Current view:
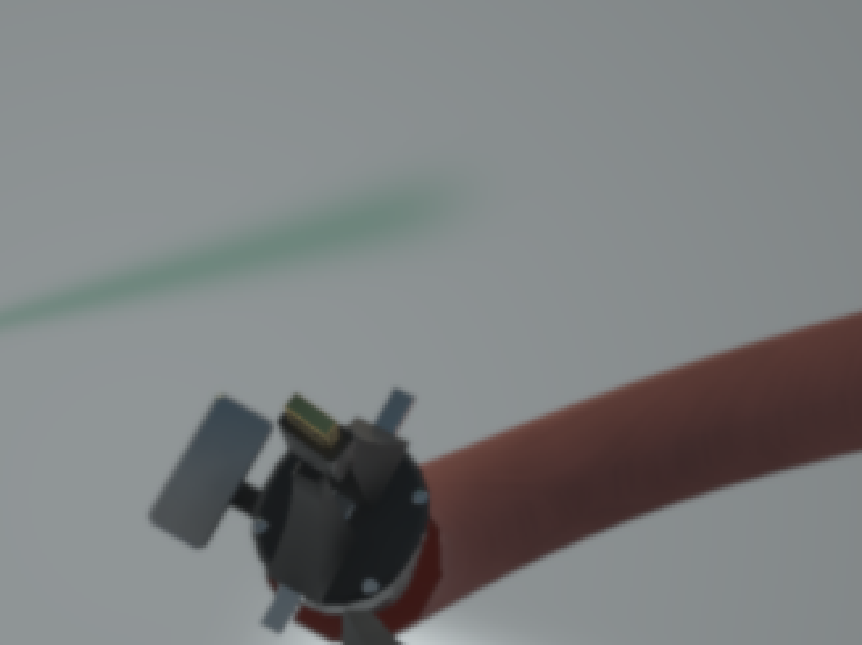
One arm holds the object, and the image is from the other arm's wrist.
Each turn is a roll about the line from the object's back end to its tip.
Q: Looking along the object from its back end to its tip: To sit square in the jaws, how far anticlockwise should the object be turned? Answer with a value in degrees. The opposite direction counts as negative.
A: -9

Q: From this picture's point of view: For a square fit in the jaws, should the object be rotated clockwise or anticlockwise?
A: anticlockwise

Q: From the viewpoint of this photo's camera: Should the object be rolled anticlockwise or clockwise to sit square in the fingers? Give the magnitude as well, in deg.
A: 9° anticlockwise
